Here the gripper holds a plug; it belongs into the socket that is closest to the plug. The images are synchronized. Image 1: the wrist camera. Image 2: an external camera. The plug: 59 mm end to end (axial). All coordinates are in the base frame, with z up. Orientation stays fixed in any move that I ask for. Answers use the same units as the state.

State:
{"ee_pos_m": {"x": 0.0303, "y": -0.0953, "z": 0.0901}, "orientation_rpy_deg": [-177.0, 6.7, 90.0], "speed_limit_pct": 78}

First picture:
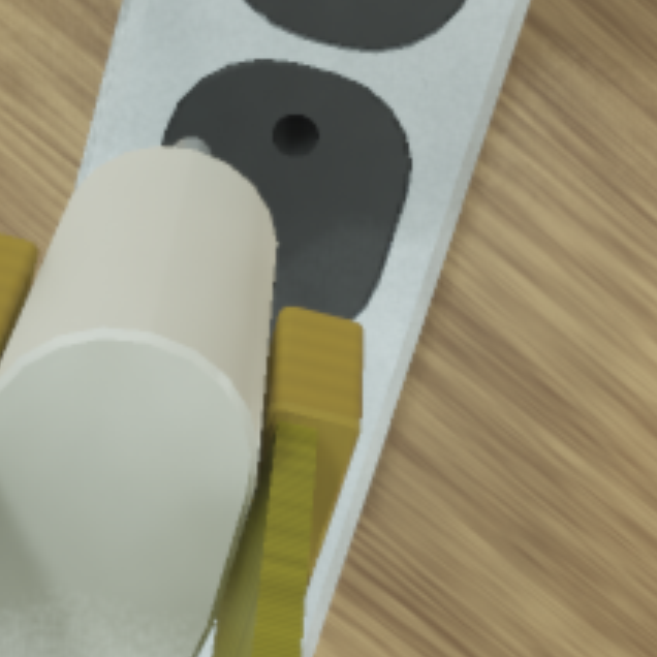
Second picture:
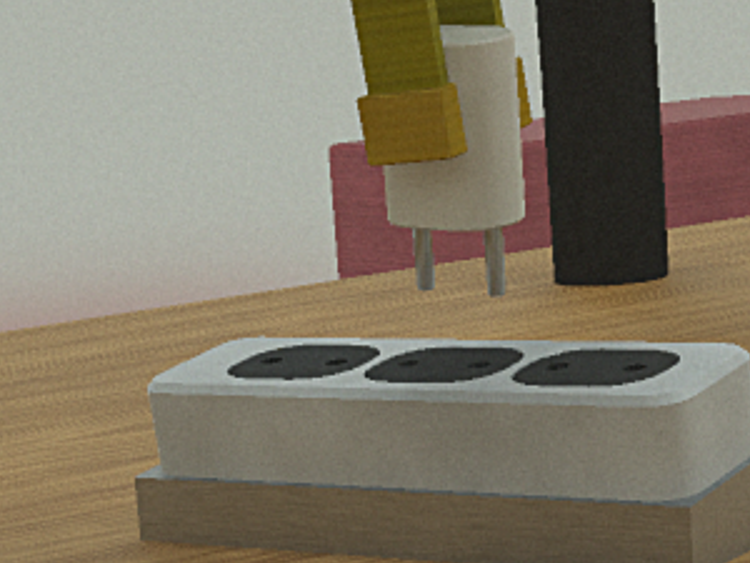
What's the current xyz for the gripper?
{"x": 0.0303, "y": -0.0953, "z": 0.0901}

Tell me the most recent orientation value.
[-177.0, 6.7, 90.0]
